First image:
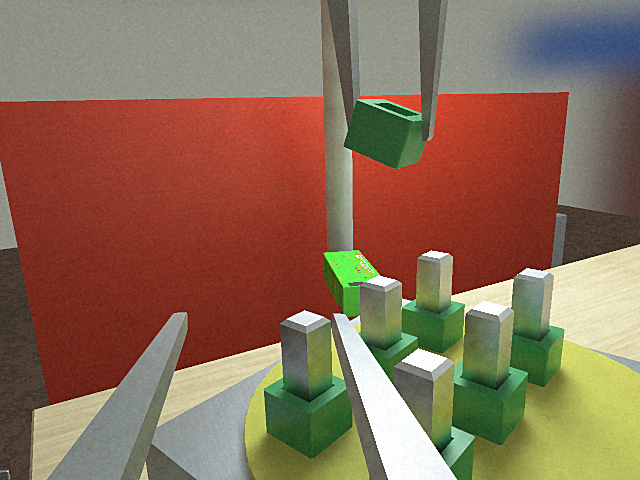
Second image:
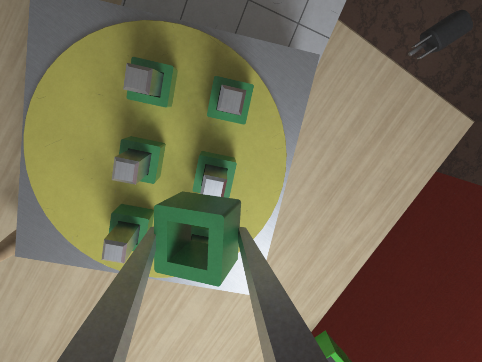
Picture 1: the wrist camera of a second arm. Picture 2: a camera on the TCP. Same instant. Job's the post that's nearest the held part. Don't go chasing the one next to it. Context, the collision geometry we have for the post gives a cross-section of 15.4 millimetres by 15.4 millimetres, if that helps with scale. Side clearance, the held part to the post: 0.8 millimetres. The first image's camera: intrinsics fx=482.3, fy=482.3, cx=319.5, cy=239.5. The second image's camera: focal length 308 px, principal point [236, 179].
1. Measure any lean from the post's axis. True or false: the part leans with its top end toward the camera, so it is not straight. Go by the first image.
True
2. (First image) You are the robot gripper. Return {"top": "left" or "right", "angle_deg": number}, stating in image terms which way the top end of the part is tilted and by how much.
{"top": "right", "angle_deg": 18}
